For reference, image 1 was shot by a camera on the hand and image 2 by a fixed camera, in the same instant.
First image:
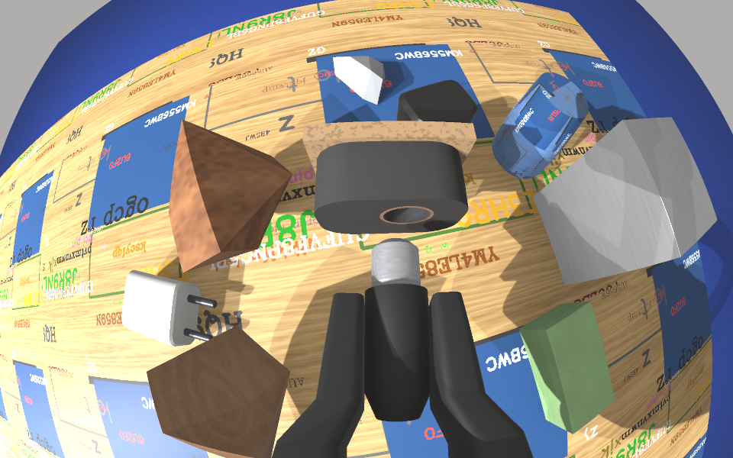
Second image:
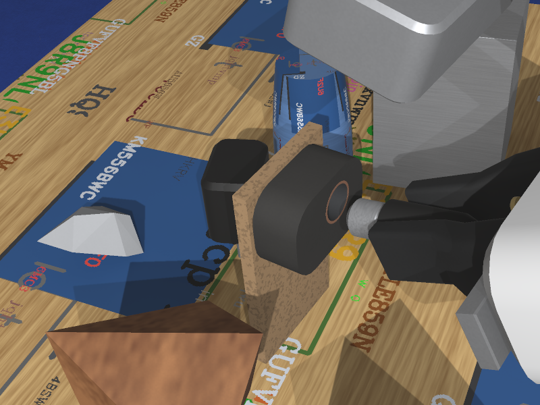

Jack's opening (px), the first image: (406, 215)
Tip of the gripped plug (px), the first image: (394, 245)
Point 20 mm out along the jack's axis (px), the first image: (410, 283)
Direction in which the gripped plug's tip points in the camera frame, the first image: [0.00, -0.89, 0.45]
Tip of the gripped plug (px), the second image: (353, 216)
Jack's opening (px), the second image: (337, 202)
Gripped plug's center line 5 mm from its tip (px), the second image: (366, 218)
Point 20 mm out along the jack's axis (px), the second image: (388, 220)
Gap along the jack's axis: 9 mm
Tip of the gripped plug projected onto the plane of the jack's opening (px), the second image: (331, 208)
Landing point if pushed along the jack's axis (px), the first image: (393, 215)
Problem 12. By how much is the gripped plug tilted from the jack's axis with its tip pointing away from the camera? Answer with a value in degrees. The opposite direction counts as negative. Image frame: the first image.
11
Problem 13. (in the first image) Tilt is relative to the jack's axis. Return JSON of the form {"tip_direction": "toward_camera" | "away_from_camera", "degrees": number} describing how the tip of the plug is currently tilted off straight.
{"tip_direction": "away_from_camera", "degrees": 11}
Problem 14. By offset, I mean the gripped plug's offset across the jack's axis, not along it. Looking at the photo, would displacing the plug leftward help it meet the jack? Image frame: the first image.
No
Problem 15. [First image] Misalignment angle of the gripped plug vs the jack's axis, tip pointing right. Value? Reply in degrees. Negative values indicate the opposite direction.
1
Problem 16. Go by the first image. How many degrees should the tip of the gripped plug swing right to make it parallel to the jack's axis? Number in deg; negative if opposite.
-1
